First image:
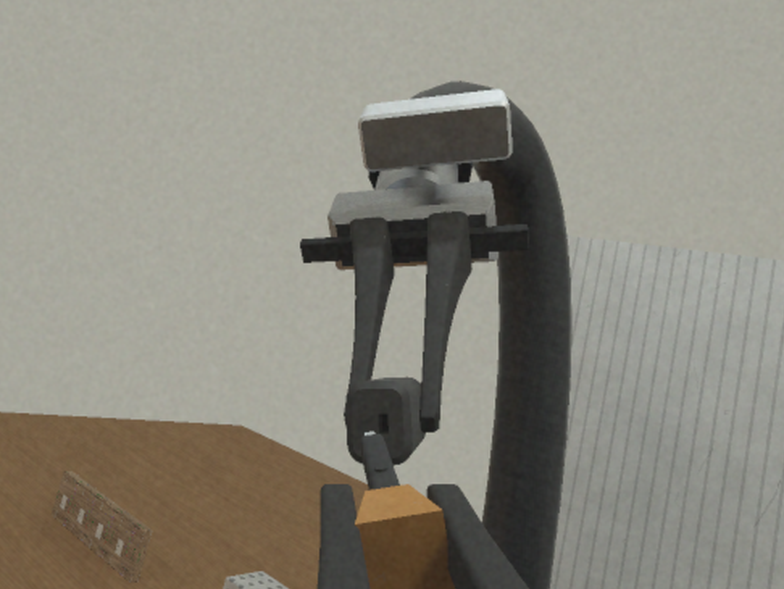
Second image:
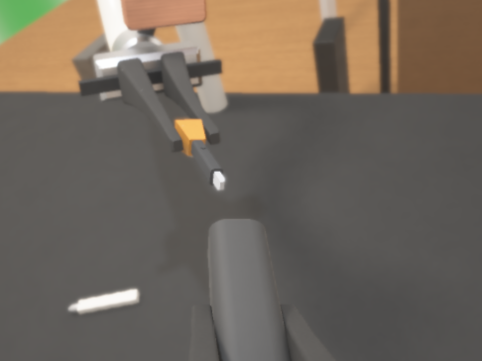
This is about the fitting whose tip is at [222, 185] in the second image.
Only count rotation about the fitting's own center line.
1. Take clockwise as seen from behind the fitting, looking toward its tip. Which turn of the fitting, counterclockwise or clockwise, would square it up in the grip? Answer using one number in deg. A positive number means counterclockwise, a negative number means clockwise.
-9
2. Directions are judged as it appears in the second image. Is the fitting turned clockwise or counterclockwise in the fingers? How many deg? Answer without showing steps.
clockwise, 9 degrees
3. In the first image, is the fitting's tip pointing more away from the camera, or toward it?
away
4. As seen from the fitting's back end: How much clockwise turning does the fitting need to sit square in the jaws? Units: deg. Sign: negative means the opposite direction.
+9
